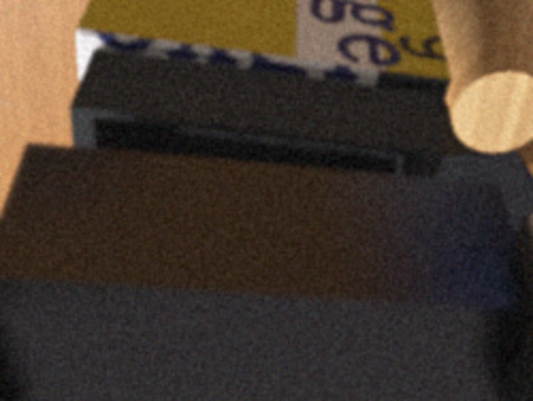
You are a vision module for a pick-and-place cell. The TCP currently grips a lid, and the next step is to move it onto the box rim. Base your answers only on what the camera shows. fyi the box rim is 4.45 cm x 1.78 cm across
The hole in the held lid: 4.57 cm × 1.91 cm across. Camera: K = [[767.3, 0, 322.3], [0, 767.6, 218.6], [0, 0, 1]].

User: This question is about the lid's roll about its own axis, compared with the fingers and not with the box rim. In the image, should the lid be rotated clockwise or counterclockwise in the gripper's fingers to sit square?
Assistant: counterclockwise
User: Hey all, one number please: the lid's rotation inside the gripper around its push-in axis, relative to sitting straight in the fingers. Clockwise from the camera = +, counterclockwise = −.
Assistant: 9°
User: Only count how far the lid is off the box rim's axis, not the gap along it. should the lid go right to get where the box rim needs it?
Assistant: no
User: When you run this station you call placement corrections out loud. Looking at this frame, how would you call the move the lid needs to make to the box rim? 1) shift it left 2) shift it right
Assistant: 1
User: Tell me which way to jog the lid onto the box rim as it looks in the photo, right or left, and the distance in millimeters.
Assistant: Left, 1.3 millimeters
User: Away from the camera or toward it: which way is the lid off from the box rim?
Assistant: toward
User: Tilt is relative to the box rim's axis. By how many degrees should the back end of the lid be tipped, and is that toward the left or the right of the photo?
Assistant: 3°, toward the left.
